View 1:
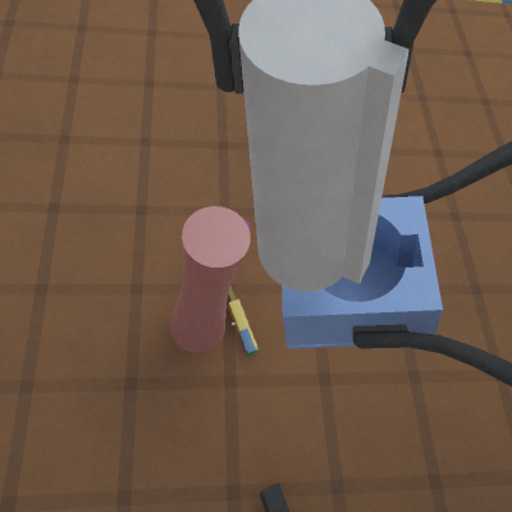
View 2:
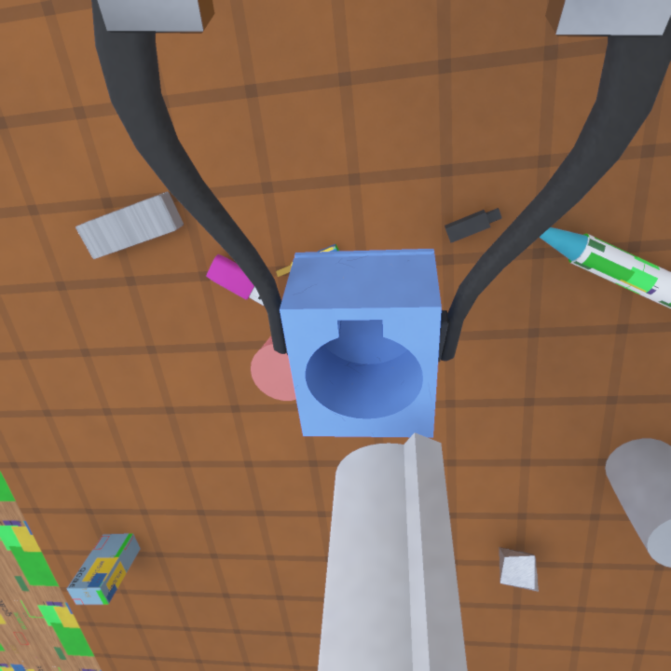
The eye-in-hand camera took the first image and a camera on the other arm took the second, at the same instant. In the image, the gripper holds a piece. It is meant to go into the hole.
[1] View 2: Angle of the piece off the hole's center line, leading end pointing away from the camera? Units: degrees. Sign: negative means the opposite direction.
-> 2
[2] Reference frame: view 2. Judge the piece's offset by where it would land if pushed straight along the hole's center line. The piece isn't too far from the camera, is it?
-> Yes, it is.
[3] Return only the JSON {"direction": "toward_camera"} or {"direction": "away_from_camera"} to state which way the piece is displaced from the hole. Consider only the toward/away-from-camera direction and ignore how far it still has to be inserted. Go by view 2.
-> {"direction": "away_from_camera"}
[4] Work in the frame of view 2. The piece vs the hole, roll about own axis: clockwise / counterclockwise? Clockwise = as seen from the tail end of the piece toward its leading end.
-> Clockwise
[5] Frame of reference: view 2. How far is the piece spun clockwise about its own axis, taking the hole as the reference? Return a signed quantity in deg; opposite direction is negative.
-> 30
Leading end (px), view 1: (306, 245)
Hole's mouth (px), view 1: (356, 253)
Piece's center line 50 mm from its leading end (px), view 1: (308, 155)
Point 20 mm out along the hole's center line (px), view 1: (358, 224)
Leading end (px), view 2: (389, 479)
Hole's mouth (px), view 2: (363, 379)
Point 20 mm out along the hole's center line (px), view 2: (360, 434)
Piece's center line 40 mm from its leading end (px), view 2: (391, 635)
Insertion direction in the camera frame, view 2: [0.08, -0.64, 0.77]
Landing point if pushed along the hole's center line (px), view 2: (389, 418)
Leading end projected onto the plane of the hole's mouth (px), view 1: (308, 275)
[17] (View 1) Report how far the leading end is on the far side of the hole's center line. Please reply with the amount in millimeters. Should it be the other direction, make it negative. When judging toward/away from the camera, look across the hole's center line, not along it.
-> -8
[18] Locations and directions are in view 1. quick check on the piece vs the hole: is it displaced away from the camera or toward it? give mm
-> toward the camera, 8 mm
